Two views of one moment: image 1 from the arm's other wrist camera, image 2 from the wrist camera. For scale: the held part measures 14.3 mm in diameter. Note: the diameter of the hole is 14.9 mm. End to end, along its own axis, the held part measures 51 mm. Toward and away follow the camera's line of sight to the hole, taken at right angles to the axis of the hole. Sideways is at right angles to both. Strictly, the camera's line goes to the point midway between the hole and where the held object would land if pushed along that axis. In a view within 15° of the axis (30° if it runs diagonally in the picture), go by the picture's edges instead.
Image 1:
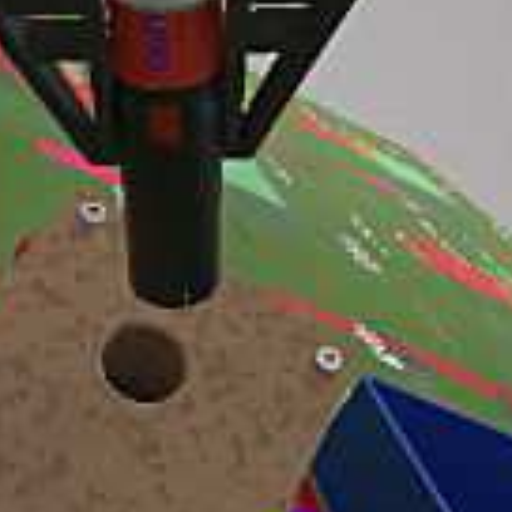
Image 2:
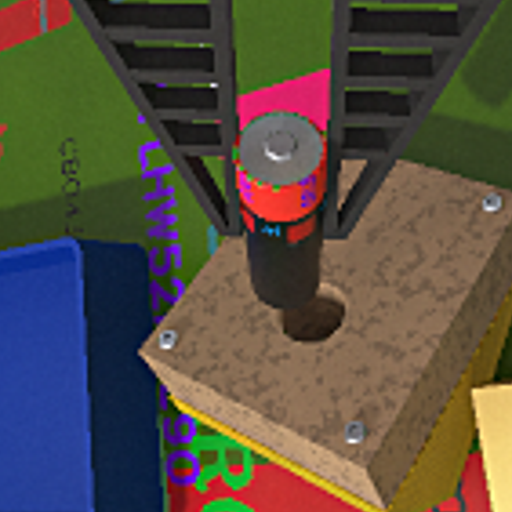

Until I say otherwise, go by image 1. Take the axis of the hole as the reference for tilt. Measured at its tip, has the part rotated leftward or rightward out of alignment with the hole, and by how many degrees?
Rightward, 18°

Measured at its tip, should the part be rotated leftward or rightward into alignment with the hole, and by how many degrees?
Leftward, 18°

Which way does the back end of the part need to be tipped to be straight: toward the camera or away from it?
The back end needs to be tipped toward the camera.

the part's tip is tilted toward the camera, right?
yes

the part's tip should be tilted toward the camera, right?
no

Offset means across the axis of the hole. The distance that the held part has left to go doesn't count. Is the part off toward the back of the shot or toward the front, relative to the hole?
Toward the back

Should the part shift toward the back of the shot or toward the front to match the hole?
Toward the front

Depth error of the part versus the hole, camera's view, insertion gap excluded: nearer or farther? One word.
farther
